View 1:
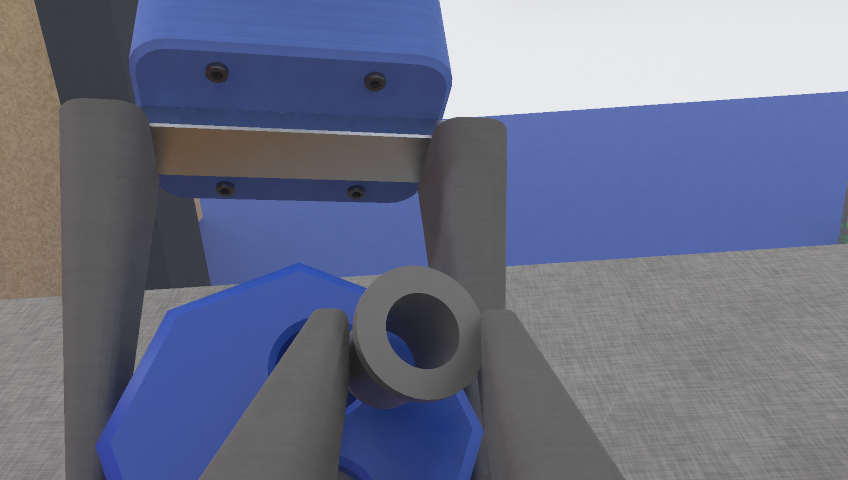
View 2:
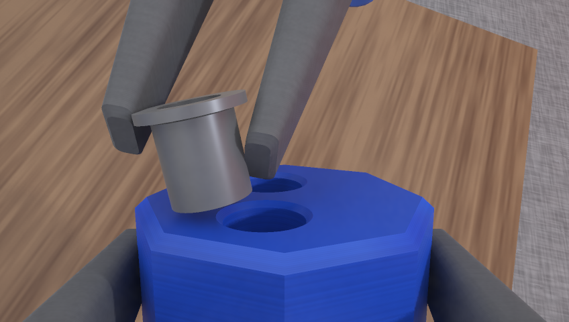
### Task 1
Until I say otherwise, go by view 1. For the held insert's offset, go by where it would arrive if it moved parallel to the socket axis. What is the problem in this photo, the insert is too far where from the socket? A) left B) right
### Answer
B
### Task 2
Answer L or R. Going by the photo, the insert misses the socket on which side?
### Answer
R
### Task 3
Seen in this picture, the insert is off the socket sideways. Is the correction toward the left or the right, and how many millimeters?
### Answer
Toward the left, 9 mm
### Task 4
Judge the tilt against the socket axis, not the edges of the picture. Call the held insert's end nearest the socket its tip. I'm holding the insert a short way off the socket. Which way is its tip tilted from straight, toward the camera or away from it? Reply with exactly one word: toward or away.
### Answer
toward
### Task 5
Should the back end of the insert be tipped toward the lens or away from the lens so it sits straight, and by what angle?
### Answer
Toward the lens, 4°
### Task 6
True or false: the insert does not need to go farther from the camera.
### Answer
True
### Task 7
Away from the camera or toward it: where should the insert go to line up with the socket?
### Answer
Toward it
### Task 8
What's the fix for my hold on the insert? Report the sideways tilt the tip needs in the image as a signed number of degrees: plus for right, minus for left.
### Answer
11°
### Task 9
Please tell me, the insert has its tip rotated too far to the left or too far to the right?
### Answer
Too far to the left.
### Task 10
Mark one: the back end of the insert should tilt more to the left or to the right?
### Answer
left
